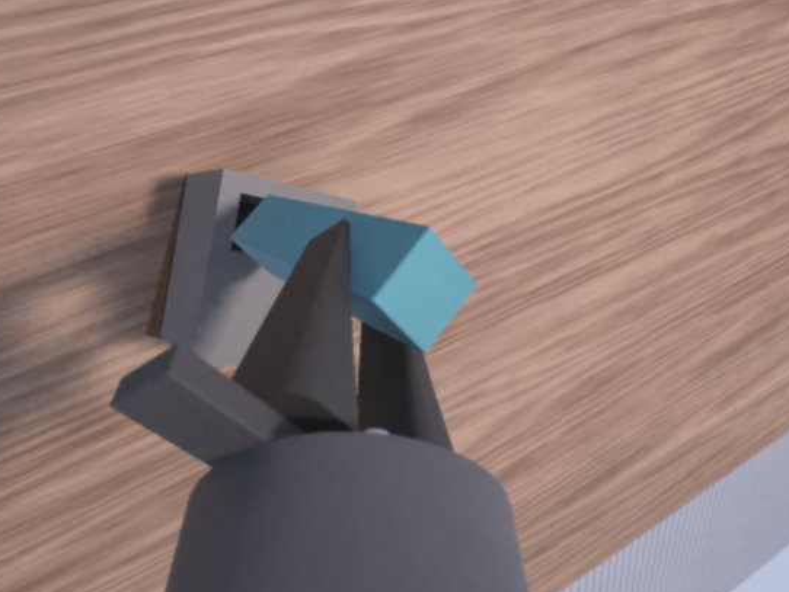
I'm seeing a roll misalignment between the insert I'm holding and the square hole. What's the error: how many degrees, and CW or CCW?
31° CW
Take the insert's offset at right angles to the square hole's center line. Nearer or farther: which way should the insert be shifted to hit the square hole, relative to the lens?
Farther
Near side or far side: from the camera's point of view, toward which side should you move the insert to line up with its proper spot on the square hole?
Far side
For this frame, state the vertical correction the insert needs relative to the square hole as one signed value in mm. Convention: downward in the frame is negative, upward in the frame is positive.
+2.5 mm
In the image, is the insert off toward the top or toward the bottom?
Bottom
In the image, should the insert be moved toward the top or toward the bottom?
Top
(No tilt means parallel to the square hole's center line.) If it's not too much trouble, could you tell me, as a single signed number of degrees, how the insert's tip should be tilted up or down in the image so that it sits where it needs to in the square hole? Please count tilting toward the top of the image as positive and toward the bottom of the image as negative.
-5°
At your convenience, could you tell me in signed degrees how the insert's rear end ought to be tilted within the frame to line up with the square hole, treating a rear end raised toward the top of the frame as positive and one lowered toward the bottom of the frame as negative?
+5°
